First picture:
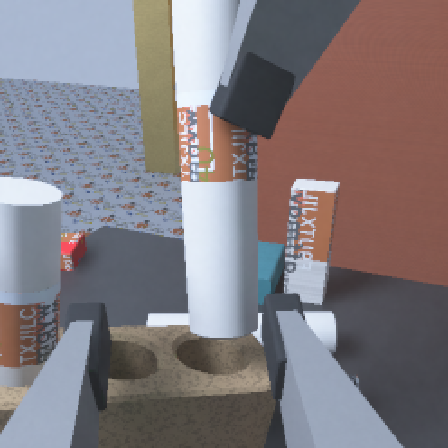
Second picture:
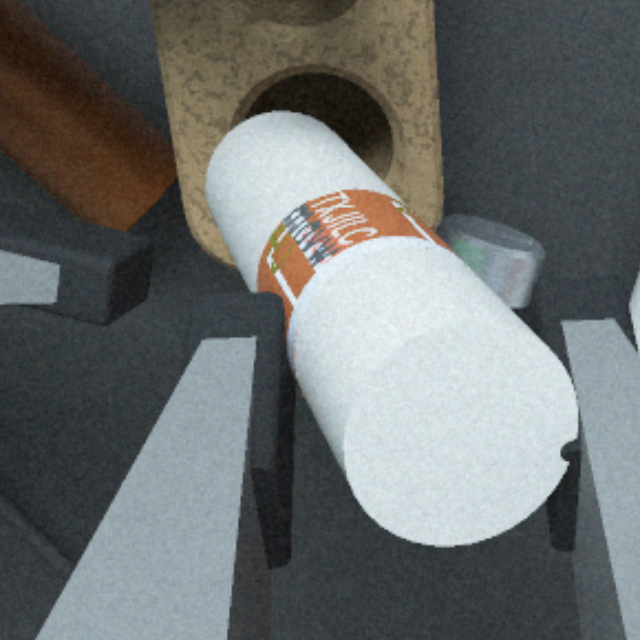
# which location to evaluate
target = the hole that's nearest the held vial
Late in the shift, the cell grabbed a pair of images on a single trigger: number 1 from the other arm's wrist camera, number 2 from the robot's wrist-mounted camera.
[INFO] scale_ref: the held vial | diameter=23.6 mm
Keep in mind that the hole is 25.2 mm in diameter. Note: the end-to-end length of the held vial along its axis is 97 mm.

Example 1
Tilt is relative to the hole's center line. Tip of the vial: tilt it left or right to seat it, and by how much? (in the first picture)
Left by 12.7°
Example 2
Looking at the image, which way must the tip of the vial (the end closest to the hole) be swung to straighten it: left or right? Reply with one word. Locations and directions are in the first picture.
left
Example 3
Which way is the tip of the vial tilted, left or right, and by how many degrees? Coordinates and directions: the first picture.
Right, 12.7 degrees
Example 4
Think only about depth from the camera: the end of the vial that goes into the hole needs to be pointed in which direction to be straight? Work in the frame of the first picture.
Away from the camera
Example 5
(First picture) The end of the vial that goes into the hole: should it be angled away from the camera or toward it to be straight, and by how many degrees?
Away from the camera, 9.8°
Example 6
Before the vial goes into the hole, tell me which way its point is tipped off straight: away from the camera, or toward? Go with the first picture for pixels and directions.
Toward
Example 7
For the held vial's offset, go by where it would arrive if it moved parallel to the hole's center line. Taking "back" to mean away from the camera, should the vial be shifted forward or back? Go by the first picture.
back
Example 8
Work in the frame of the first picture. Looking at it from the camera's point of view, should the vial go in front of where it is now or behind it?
behind
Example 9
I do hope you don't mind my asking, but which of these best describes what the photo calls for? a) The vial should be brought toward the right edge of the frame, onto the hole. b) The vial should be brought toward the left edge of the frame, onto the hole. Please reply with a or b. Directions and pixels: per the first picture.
b
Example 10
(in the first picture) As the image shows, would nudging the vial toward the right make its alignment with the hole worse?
Yes
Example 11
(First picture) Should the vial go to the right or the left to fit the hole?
It should go to the left.
